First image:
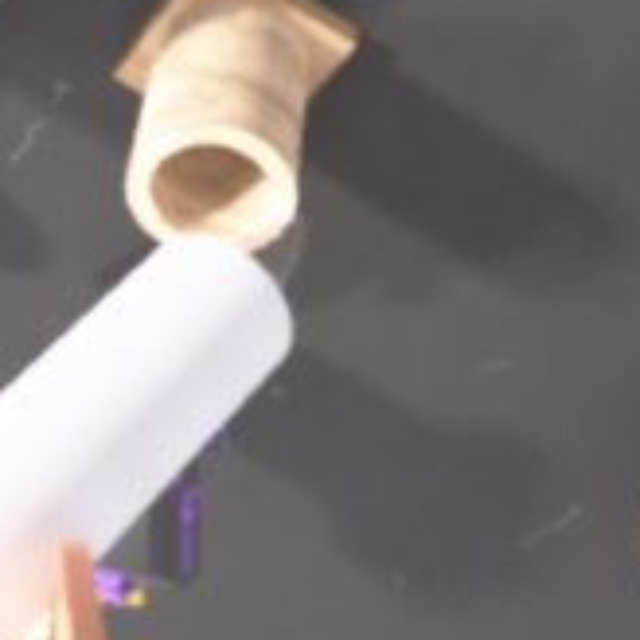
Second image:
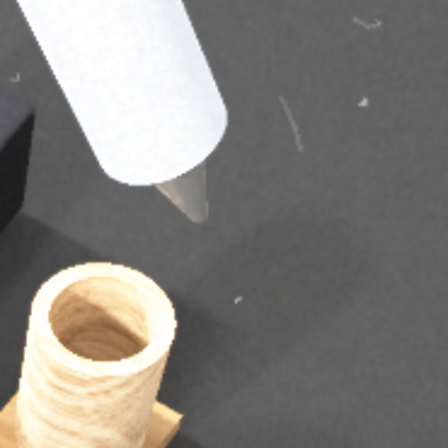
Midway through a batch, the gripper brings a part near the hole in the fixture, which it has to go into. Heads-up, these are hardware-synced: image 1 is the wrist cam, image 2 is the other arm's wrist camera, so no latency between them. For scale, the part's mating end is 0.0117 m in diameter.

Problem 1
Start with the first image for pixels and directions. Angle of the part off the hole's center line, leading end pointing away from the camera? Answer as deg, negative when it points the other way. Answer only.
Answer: +0.7

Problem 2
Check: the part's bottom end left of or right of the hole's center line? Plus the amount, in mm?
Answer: Right, 12 mm

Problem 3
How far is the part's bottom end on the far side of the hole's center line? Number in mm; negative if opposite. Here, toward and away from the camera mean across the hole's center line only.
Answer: -9

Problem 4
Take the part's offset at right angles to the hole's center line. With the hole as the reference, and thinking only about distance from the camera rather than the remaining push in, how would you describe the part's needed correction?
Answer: Further from the camera

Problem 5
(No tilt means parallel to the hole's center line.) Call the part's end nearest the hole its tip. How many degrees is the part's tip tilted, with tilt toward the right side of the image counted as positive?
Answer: 26.3°
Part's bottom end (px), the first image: (300, 223)
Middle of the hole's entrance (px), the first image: (210, 193)
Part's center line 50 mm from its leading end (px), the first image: (64, 460)
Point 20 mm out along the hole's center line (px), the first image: (194, 289)
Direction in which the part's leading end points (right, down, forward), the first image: [0.62, -0.50, 0.60]
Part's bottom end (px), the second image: (199, 217)
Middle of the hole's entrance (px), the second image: (102, 318)
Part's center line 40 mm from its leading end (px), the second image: (114, 31)
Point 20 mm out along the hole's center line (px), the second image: (120, 238)
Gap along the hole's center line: 16 mm
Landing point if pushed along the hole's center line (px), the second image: (181, 279)
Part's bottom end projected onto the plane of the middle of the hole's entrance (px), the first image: (307, 148)

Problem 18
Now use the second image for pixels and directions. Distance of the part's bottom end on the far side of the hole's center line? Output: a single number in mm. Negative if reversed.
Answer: +11
